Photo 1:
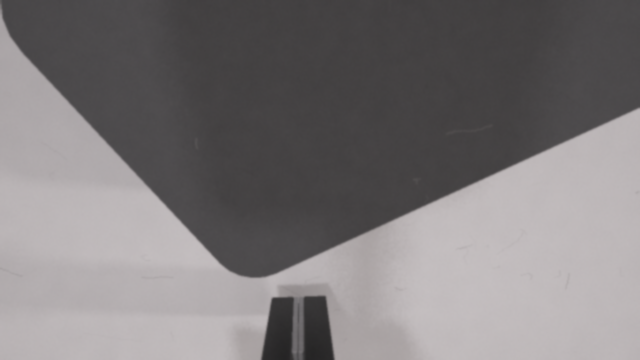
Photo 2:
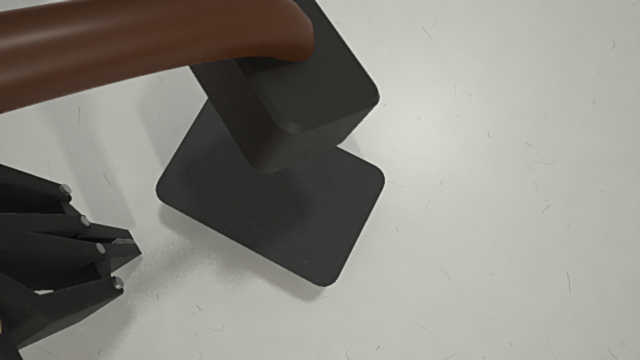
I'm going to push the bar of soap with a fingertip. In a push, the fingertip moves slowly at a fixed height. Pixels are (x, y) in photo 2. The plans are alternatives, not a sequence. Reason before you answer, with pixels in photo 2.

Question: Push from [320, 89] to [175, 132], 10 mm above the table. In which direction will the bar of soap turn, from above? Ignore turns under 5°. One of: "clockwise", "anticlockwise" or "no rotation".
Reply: Center of mass: [273, 188]
Looking along the push, its line passes 43 mm right of the center of mass.
Pushing on the right turns it counterclockwise.
Answer: anticlockwise

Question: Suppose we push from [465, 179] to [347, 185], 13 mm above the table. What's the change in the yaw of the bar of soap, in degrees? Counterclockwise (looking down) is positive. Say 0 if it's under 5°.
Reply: Center of mass: [273, 188]
The line of the push goes through the center of mass.
That leaves almost no lever to turn it.
Answer: 0

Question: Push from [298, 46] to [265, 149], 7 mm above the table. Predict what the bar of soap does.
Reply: Center of mass: [273, 188]
Looking along the push, its line passes 11 mm right of the center of mass.
Pushing on the right turns it counterclockwise.
Answer: It slides, and turns counterclockwise by about 10° (seen from above).

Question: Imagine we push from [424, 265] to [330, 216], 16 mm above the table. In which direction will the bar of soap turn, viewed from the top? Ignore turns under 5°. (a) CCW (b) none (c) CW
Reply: Center of mass: [273, 188]
Looking along the push, its line passes 1 mm right of the center of mass.
That leaves almost no lever to turn it.
Answer: b
